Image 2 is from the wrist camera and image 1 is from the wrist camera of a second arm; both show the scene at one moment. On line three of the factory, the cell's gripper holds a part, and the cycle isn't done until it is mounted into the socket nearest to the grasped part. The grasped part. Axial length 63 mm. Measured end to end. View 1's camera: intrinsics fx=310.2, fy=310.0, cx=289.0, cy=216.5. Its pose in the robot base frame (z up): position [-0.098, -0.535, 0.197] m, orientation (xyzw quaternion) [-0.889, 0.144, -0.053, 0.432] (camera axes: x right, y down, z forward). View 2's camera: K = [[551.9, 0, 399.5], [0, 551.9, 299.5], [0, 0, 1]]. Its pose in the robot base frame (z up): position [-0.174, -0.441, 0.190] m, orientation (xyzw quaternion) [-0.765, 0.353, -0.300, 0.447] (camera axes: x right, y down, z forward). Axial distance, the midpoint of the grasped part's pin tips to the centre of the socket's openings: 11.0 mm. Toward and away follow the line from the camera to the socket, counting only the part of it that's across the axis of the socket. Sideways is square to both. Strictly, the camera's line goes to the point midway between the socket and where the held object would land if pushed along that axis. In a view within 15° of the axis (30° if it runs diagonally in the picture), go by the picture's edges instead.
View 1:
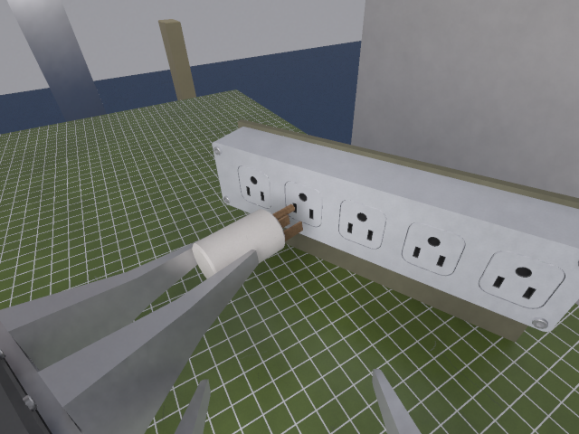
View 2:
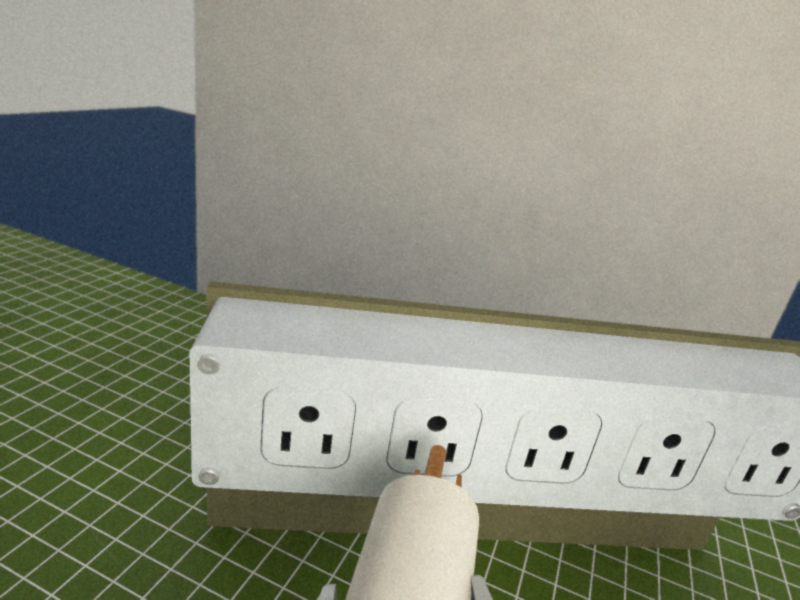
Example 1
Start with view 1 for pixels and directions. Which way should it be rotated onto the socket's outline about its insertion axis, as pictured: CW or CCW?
CW
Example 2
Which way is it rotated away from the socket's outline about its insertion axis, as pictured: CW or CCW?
CCW
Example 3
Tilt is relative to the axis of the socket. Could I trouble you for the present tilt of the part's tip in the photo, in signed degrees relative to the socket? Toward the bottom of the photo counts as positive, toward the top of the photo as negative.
+13°
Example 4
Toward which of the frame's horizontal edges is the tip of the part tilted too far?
Toward the bottom edge
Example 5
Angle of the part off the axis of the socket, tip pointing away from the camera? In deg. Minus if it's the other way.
-10
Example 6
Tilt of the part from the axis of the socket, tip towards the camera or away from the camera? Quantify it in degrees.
Towards, 10°
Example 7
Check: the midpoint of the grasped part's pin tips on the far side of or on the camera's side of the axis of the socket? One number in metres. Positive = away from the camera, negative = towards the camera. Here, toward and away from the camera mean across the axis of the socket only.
0.0008
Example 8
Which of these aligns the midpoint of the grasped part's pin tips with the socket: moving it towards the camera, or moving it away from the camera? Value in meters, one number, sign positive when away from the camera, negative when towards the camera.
-0.0008
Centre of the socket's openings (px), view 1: (302, 204)
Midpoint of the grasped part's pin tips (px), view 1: (294, 215)
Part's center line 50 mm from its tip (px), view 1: (225, 254)
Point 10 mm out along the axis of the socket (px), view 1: (294, 212)
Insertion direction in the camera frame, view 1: [0.55, -0.53, 0.65]
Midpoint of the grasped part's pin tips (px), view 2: (438, 466)
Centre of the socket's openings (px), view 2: (433, 438)
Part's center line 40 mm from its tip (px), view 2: (413, 579)
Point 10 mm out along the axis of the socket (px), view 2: (437, 460)
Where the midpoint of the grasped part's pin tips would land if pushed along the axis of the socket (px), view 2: (434, 441)
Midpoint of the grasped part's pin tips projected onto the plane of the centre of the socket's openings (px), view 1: (303, 206)
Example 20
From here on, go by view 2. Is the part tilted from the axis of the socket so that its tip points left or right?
Right
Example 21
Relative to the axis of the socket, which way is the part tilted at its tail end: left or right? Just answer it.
Left
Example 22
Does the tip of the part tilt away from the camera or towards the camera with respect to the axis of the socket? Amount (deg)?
Away, 4°
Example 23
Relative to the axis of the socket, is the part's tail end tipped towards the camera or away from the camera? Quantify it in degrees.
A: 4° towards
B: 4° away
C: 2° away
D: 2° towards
A
